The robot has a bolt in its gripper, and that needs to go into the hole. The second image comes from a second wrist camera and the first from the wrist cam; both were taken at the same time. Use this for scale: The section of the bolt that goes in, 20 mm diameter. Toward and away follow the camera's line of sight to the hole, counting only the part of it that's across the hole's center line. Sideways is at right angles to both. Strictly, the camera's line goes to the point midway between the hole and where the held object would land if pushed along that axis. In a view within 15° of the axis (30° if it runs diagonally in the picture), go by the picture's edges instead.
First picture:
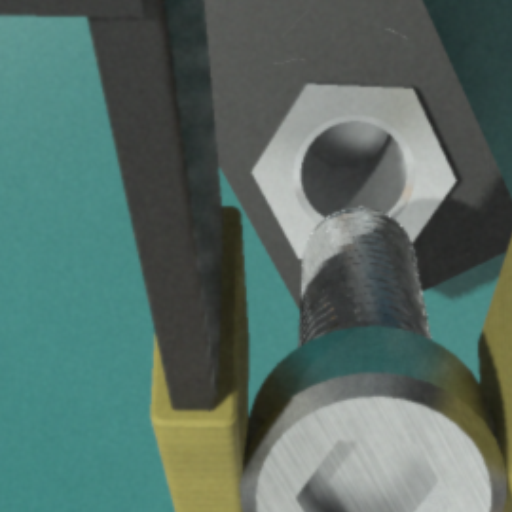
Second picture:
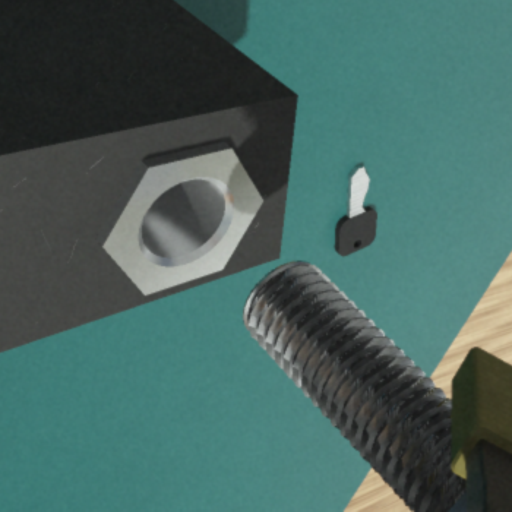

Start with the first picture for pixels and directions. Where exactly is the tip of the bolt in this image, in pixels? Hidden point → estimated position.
(358, 259)
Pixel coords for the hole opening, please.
(354, 176)
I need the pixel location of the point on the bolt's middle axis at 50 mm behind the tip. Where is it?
(366, 382)
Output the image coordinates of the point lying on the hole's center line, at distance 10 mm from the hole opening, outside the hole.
(356, 190)
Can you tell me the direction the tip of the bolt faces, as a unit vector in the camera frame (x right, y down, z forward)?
[0.03, -0.47, 0.88]
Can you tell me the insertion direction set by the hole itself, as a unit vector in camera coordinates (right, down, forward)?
[0.00, -0.45, 0.89]
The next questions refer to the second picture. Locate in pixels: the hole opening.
(188, 222)
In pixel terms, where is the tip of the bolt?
(280, 296)
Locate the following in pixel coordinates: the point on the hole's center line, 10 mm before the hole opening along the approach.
(210, 245)
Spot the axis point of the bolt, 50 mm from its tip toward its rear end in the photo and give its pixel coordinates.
(429, 450)
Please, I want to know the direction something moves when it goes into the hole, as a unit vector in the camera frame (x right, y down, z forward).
[-0.68, -0.47, 0.56]
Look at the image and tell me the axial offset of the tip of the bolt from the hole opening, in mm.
28.7 mm
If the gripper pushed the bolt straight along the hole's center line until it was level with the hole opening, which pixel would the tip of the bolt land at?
(211, 228)
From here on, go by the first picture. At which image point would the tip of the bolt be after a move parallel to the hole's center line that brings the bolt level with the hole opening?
(351, 211)
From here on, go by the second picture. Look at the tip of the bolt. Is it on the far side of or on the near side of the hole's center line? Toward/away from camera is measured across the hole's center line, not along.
far side
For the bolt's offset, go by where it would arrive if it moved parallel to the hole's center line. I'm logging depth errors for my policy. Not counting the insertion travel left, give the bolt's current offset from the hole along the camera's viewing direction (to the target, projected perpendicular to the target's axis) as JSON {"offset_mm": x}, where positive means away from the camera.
{"offset_mm": 6.5}
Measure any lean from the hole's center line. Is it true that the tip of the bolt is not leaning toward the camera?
No
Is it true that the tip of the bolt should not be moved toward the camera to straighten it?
Yes
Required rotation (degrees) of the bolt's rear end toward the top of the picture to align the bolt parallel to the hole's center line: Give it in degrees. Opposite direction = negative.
1
